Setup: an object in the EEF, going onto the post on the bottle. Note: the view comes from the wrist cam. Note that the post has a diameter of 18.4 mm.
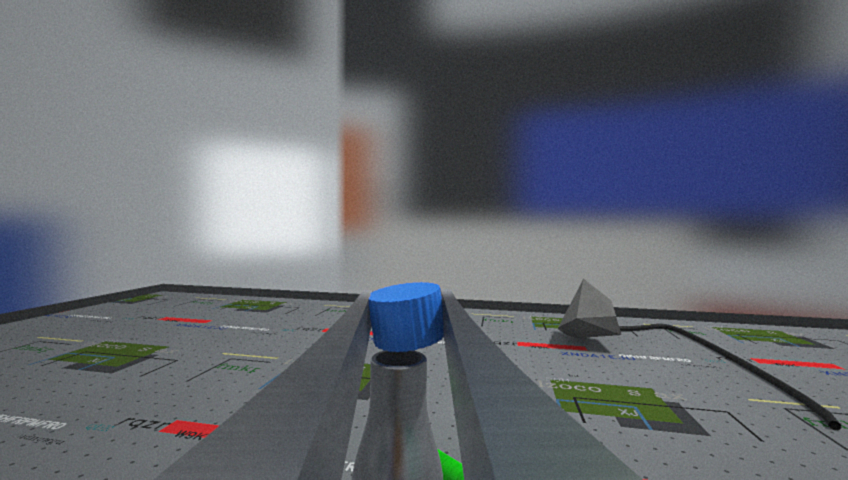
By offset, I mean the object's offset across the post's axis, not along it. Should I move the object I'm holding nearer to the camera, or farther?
I should move it nearer.
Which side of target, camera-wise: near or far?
Far.
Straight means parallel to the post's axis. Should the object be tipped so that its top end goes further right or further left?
right
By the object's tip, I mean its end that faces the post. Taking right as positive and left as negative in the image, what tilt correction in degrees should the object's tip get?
-8.1°
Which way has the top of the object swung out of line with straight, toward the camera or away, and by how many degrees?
Toward the camera, 3.1°
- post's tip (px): (398, 357)
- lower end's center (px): (409, 337)
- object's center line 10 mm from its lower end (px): (406, 308)
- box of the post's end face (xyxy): [370, 348, 426, 368]
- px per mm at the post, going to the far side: 1.1
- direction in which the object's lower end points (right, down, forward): [0.12, 0.99, 0.11]
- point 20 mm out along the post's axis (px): (399, 296)
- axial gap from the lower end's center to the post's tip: 5.3 mm
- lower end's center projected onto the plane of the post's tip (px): (409, 352)
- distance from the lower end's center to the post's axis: 6.1 mm
